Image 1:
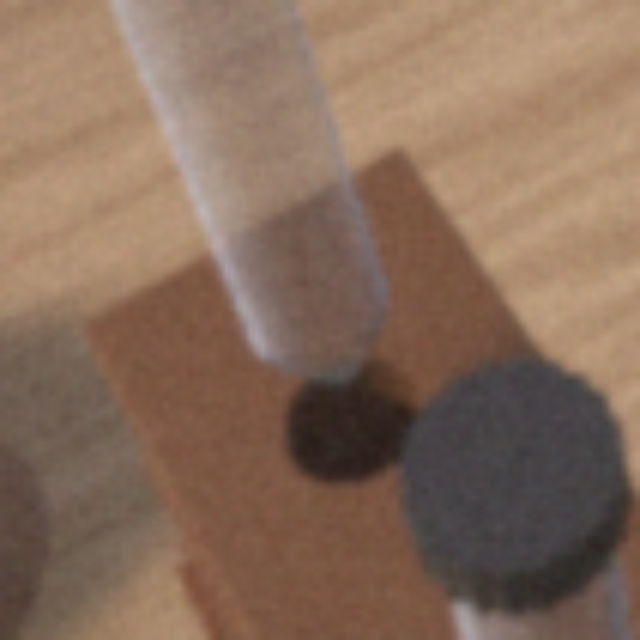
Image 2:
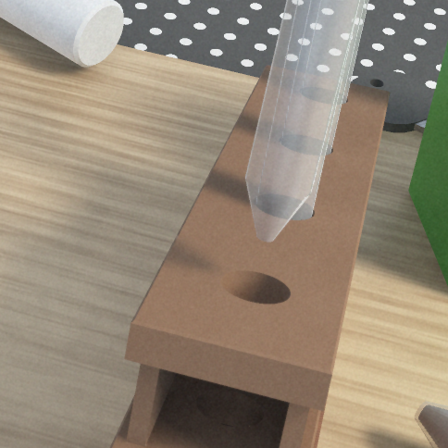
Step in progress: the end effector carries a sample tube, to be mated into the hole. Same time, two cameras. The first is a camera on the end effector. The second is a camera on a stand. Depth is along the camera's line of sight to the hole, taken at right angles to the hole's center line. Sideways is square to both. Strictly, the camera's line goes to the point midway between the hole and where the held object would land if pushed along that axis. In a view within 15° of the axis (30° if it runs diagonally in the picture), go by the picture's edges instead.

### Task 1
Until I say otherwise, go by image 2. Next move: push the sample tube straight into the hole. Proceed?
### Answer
Yes. It's lined up and straight, so slide it straight in.
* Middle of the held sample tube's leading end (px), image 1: [340, 369]
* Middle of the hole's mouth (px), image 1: [352, 419]
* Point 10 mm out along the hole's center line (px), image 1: [333, 357]
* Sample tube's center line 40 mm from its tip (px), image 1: [231, 71]
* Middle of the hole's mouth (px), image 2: [255, 286]
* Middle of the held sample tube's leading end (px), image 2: [265, 238]
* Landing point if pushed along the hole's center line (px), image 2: [255, 285]
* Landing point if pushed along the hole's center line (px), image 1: [356, 422]
